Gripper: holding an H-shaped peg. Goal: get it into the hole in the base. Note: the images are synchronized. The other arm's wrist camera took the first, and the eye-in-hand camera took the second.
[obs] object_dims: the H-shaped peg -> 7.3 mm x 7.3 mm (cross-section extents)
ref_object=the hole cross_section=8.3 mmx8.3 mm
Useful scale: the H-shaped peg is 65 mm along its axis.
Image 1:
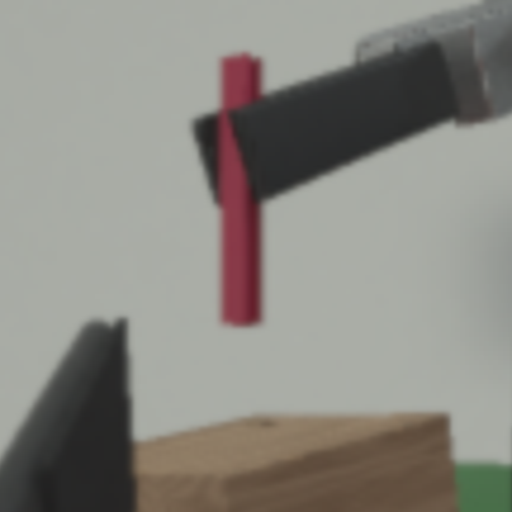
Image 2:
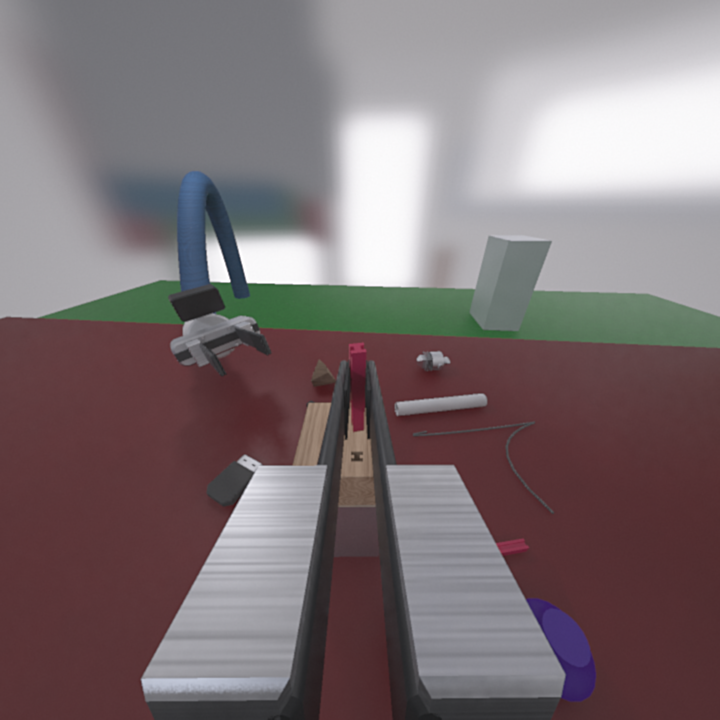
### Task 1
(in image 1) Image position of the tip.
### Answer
(241, 325)

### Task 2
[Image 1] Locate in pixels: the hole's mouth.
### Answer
(267, 423)

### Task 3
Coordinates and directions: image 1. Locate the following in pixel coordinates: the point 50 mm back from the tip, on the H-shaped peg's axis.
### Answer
(241, 118)

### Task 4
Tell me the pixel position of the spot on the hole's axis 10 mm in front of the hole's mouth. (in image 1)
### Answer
(262, 382)

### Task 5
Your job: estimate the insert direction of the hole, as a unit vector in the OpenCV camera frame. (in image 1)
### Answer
[0.11, 0.99, 0.04]

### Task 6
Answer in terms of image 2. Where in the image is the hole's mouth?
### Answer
(356, 456)

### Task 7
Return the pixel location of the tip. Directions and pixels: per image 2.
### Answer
(357, 426)

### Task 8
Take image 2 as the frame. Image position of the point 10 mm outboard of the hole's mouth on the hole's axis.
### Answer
(356, 446)

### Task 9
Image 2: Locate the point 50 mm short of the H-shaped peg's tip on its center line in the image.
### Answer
(357, 370)

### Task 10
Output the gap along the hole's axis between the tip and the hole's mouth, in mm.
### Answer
24.3 mm

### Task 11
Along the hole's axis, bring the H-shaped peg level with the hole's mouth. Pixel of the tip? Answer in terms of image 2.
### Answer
(357, 451)

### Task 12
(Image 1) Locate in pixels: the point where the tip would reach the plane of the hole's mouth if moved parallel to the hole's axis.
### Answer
(253, 426)

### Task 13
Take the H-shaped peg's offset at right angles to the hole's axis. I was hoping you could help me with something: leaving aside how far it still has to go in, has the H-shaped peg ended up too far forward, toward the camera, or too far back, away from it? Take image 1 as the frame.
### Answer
forward

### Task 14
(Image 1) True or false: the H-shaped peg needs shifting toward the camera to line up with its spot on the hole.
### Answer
False

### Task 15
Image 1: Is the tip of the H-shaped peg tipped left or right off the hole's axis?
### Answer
Left

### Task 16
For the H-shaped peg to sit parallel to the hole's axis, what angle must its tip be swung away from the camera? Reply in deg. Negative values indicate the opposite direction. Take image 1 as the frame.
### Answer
6.4

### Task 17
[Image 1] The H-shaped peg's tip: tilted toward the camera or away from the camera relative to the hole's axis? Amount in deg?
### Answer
Toward, 6.4°
